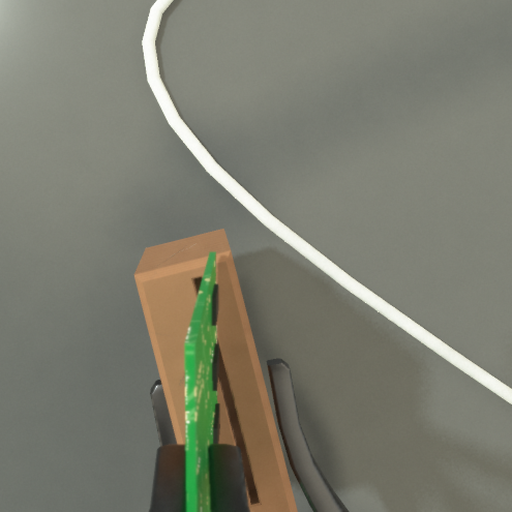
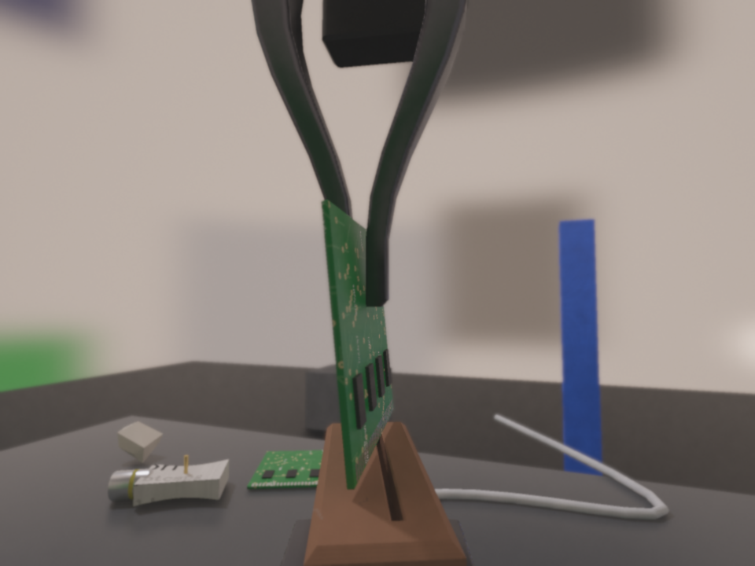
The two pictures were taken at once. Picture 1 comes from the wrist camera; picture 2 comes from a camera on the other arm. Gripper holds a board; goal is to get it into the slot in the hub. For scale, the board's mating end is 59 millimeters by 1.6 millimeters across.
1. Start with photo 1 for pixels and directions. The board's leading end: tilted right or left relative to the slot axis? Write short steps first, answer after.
Leading end at (214, 368)
50 mm back along its center line: (197, 504)
If it were straight, that would be at (224, 498)
The difference has a component of 28.1 px left
At about 6.21 px/mm, that's 28.1 / 6.21 = 4.5 mm
Its rear end leans asin(4.5 / 50) = 5° that way, so its leading end points right
=> right

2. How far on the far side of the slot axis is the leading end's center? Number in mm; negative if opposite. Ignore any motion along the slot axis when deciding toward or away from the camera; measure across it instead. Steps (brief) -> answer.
Photo 1: leading end at (214, 368), slot at (226, 391)
Photo 2: leading end at (376, 439), slot at (383, 458)
Let g be the gap along the axis, d the offset away from photo 1's camera, and s the offset to the right in photo 1
s ≈ -2.5 mm
In photo 1 it looks -5.4 mm out along the axis: 0.42 g + 0.91 d + 0.02 s = -5.4
In photo 2 it looks 4.8 mm out along the axis: 0.94 g - 0.34 d - 0.02 s = 4.8
Solving: g = 2.5 mm, d = -7.0 mm
=> -7.0

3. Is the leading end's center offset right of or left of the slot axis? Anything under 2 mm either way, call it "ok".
left

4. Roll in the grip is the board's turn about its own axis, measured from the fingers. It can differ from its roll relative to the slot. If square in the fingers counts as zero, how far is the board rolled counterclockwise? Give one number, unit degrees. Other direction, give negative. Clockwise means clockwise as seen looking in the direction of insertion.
0

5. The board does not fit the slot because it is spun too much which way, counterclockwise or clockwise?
clockwise
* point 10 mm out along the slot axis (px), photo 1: (228, 410)
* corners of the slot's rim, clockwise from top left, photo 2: (372, 424), (379, 424), (403, 518), (391, 519)
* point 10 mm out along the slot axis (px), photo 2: (383, 418)
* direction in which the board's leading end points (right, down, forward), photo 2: [0.09, 0.99, -0.04]
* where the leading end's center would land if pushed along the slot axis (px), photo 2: (376, 448)
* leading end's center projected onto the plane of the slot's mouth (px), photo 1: (213, 364)
